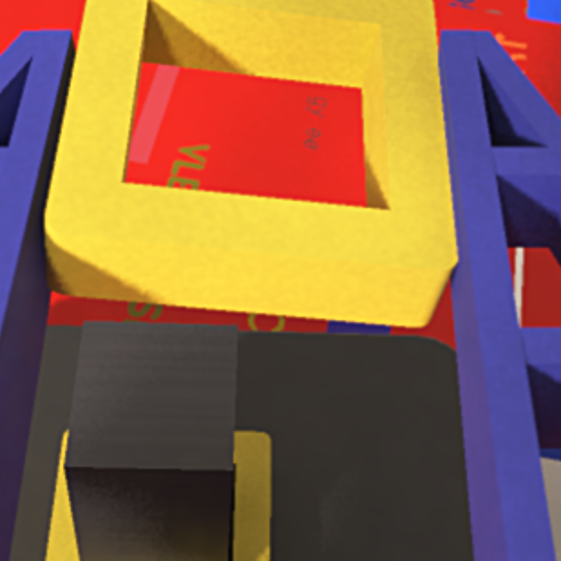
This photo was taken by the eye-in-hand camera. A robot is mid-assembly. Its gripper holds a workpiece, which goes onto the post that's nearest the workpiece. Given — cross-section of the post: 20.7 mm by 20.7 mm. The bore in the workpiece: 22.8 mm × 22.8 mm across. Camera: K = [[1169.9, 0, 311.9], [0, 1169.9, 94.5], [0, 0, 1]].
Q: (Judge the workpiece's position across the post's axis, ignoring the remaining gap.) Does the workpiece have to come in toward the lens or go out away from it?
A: out
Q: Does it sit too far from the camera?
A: No.
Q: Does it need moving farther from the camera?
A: Yes.
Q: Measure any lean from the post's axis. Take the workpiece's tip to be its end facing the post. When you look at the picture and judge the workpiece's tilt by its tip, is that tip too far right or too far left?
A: The tip is too far left.
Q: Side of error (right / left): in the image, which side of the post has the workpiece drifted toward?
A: Right
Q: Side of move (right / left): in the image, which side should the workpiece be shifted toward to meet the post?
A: Left
